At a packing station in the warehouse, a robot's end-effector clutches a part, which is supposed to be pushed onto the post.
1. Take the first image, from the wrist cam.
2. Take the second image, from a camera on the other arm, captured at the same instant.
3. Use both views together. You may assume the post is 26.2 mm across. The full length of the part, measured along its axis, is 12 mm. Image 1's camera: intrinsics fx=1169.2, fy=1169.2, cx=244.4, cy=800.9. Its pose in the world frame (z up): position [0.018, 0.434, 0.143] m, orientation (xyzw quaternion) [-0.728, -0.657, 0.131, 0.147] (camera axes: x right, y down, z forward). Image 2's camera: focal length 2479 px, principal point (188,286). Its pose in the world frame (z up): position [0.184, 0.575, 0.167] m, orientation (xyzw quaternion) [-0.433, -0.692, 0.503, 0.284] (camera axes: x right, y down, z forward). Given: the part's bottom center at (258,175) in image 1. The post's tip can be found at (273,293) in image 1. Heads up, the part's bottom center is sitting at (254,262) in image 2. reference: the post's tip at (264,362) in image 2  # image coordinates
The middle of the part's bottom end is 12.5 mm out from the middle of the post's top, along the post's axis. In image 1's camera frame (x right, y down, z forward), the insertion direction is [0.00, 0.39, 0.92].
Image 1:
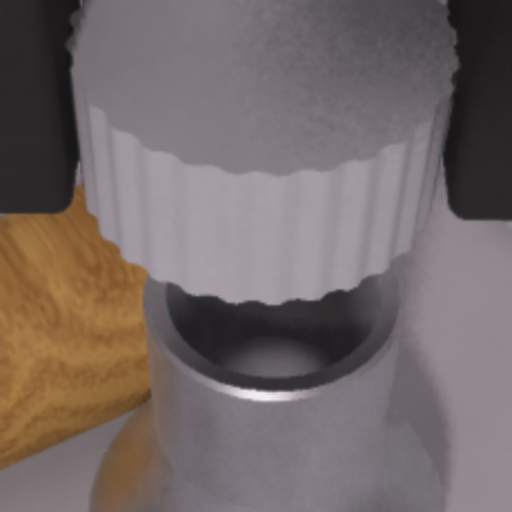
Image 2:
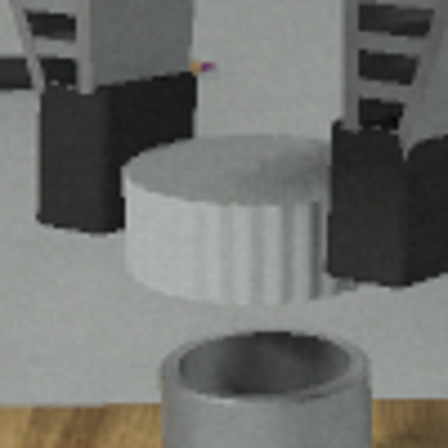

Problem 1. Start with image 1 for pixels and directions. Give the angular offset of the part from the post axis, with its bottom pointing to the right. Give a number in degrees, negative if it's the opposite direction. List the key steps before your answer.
Bottom at (258,175)
10 mm back along its center line: (263,65)
If it were straight, that would be at (260,68)
The difference has a component of 2.4 px to the right
At about 12.15 px/mm, that's 2.4 / 12.15 = 0.2 mm
Its back end leans asin(0.2 / 10) = 1° that way, so its bottom points to the left
Answer: -1
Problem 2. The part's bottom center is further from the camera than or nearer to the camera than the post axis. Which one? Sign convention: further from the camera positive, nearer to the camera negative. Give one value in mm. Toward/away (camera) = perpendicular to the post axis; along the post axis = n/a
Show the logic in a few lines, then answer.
Image 1: bottom at (258,175), post at (273,293)
Image 2: bottom at (254,262), post at (264,362)
Let g be the gap along the axis, d the offset away from image 1's camera, and s the offset to the right in image 1
s ≈ -1.7 mm
In image 1 it looks 9.7 mm out along the axis: 0.72 g + 0.69 d + 0.01 s = 9.7
In image 2 it looks 12.3 mm out along the axis: 0.93 g + 0.3 d - 0.2 s = 12.3
Solving: g = 12.5 mm, d = 1.0 mm
Answer: 1.0
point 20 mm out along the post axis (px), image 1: (279,105)
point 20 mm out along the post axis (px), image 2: (259,208)
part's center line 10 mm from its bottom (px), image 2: (254,184)
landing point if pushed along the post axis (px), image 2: (257,357)
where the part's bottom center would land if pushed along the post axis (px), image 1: (257,284)
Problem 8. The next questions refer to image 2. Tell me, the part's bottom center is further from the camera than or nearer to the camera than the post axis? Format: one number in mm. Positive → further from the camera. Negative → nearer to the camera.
1.8
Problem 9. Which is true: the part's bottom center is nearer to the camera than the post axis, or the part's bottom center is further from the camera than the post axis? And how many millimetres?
further, 1.8 mm
